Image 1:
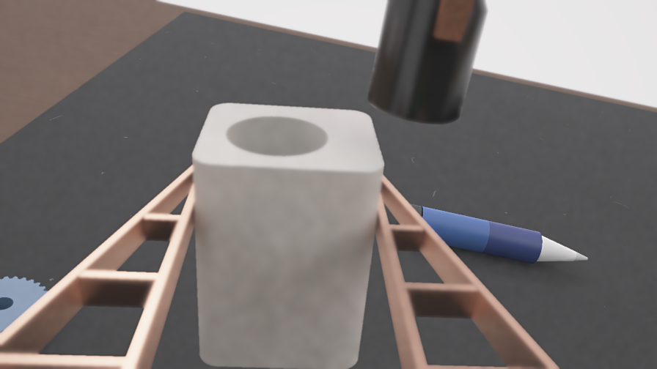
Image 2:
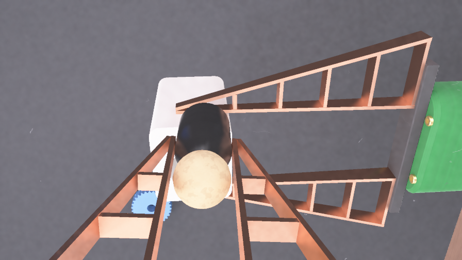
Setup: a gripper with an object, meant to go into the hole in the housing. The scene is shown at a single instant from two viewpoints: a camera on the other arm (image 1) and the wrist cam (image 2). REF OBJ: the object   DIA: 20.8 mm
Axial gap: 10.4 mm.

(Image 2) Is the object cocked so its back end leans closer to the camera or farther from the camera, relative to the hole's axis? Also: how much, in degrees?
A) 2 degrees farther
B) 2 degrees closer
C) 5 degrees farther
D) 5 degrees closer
D
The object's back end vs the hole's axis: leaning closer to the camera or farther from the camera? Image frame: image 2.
Closer
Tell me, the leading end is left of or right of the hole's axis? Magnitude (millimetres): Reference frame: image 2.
Right, 4.6 mm
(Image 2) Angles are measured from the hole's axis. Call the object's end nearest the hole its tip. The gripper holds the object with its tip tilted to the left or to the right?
The tip is tilted to the right.
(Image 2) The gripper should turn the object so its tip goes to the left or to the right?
So the tip goes to the left.
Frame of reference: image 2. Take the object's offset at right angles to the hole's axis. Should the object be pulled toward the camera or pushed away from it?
pushed
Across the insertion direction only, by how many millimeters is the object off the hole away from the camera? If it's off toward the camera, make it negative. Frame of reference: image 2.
-30.1 mm
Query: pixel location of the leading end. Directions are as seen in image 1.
[412, 108]
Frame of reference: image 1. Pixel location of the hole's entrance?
[277, 134]
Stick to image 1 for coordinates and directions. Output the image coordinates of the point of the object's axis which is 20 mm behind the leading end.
[434, 17]
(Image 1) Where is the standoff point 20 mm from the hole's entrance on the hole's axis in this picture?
[280, 51]
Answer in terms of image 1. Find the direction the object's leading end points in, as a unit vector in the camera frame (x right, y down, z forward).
[-0.16, 0.89, 0.42]
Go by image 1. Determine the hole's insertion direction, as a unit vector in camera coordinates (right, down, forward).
[-0.08, 0.88, 0.46]
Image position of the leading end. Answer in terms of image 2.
[204, 125]
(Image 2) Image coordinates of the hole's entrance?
[195, 170]
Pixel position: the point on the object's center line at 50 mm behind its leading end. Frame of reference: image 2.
[201, 194]
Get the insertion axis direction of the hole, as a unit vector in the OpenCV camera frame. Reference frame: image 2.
[-0.08, -0.50, 0.86]
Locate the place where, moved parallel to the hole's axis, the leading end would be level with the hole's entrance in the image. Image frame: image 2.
[203, 113]
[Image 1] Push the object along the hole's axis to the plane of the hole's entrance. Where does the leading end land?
[406, 150]
